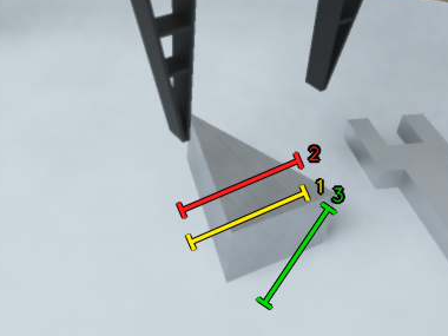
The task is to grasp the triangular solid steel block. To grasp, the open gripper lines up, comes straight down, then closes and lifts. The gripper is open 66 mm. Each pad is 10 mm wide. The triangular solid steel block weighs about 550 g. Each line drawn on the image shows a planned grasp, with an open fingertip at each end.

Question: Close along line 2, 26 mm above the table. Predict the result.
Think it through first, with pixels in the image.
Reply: Open fingertips: (181, 210) and (298, 160)
Way in: clear.
The fingers overlap it by 5 mm from their tips.
Width at the pads: 38 mm
Once gripped, the pads press on it about 15° from head-on.
Weight: about 550 g
Center of mass: (245, 199), 0 mm horizontally from the middle of where it's gripped
The pads can hold that.
Answer: It's held firmly, and lifts cleanly.
